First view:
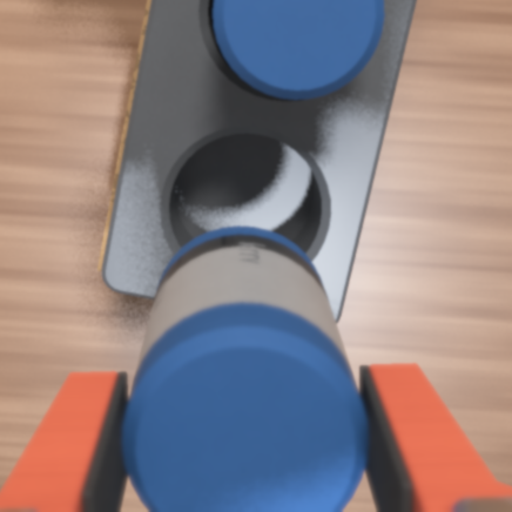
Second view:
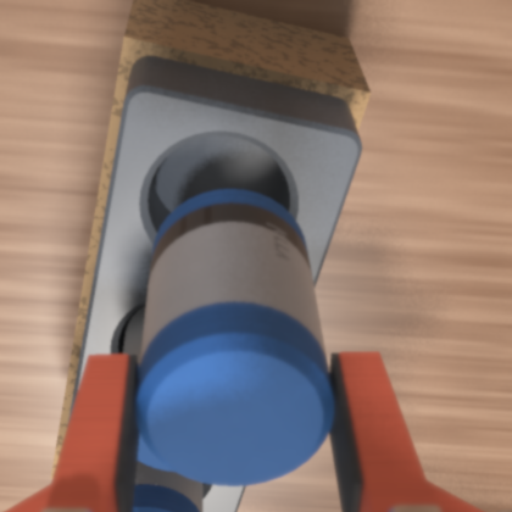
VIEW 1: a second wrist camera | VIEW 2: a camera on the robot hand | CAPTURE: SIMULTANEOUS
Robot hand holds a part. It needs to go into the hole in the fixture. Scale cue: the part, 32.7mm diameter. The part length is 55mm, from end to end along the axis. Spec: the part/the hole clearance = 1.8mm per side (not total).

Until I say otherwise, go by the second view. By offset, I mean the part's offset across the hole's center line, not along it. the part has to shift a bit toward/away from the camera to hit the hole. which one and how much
away, 8.8 mm
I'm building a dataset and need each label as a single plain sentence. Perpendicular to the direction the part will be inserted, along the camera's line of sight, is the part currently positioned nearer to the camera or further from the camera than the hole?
It is positioned nearer to the camera.
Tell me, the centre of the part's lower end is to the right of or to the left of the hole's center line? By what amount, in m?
0.0021 m right
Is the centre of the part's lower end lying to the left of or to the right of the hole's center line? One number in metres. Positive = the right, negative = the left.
0.0021
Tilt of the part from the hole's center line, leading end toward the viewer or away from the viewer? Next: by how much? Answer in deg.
0°
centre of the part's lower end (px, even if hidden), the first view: (240, 305)
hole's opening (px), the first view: (245, 211)
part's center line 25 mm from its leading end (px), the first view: (242, 358)
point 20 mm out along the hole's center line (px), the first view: (247, 233)
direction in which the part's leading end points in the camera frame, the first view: [0.01, -0.18, 0.98]
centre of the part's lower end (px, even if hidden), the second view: (229, 255)
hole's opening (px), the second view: (219, 207)
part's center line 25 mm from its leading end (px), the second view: (231, 321)
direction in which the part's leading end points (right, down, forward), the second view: [0.00, -0.60, 0.80]
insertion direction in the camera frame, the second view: [0.00, -0.60, 0.80]
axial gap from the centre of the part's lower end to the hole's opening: 0.0401 m
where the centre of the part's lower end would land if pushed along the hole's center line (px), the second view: (226, 174)
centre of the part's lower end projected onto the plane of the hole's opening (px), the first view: (238, 247)
